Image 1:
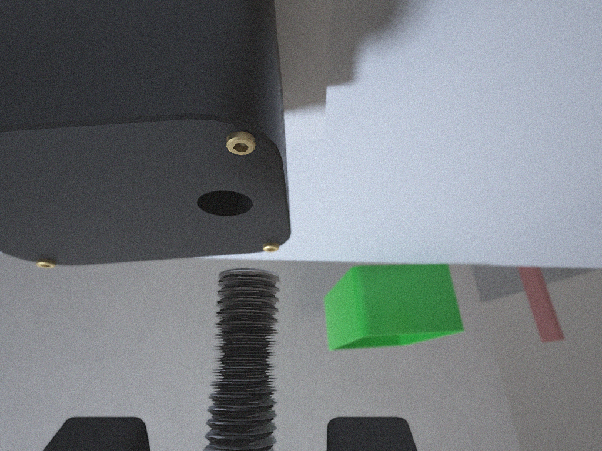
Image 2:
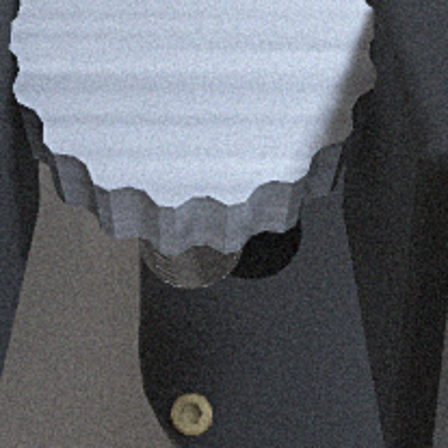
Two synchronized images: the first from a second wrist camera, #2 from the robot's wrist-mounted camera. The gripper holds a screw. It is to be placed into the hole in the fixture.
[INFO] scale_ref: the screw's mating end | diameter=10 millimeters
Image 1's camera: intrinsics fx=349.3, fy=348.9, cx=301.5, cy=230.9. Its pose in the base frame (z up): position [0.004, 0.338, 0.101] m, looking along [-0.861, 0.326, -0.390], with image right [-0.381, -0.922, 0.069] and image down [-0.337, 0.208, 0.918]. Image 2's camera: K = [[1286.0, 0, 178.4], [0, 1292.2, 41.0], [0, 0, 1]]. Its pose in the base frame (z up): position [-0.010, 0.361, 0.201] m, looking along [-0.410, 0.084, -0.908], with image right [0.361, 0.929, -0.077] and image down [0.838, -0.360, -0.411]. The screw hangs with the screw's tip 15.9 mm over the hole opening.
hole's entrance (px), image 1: [225, 204]
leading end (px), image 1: [249, 275]
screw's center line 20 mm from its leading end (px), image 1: [242, 415]
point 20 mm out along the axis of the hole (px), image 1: [223, 309]
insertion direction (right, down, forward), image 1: [-0.07, -0.92, 0.39]
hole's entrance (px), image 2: [252, 230]
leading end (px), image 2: [191, 238]
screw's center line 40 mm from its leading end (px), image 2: [192, 38]
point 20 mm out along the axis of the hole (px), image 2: [246, 168]
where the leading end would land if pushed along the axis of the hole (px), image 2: [202, 280]
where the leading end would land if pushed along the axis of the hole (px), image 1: [248, 188]
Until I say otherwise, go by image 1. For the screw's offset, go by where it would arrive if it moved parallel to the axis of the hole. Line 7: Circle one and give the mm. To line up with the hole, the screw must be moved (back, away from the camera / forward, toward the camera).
Back, away from the camera, 6.1 mm
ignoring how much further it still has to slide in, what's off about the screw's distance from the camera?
it's too close
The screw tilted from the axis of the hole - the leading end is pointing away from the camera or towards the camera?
towards
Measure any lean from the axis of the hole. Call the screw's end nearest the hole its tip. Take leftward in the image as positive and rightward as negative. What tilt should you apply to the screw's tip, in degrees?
3°
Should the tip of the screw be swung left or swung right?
It should be swung left.
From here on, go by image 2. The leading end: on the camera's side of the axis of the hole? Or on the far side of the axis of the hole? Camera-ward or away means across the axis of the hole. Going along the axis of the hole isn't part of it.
camera's side
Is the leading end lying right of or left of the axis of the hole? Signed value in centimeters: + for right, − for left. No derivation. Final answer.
-0.60
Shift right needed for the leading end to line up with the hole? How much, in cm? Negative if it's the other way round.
+0.60
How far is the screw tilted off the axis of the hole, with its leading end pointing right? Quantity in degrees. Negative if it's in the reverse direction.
-4
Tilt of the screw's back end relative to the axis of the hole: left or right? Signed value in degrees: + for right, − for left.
+4
